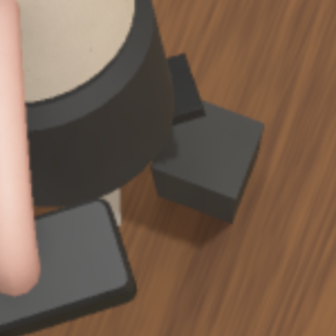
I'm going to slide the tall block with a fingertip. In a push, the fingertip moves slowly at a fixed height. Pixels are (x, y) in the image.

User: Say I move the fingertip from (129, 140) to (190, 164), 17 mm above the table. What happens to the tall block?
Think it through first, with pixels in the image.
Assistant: In the image, it goes mostly right.
The center of mass is at (207, 162). Projected to the push's height, it's at (207, 170).
The push's line passes through the center of mass.
Pushing right, through the center of mass, slides it with almost no turn.
Answer: It slides along with almost no turn.
